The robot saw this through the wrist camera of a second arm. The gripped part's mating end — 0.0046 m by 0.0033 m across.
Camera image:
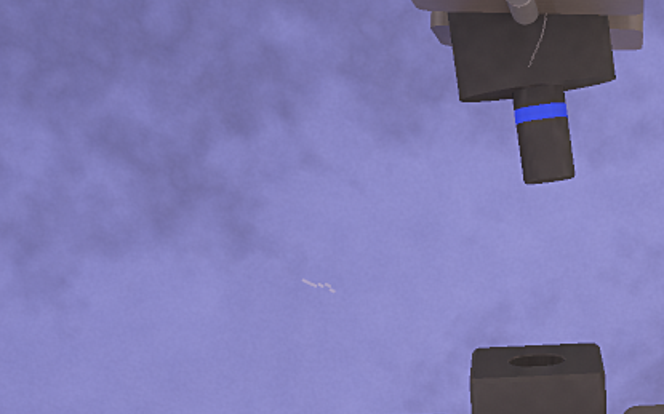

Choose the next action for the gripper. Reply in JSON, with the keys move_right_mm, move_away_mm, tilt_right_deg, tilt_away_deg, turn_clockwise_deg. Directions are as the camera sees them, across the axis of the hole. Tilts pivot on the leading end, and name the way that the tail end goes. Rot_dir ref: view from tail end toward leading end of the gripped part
{"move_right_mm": -2.0, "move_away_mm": 4.5, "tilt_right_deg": 5, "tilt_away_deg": -16, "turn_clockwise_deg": -3}

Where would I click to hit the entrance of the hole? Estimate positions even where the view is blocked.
(536, 359)

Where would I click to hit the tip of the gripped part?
(549, 180)

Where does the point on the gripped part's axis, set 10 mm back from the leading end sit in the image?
(534, 67)

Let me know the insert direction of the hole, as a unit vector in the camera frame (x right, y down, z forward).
[0.04, 0.93, 0.36]

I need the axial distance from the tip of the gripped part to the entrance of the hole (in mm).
17.9

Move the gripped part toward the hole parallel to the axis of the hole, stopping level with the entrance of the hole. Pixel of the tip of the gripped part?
(558, 372)

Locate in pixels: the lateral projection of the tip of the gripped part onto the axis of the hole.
(527, 173)

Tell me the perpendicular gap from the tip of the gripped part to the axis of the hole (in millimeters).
4.9
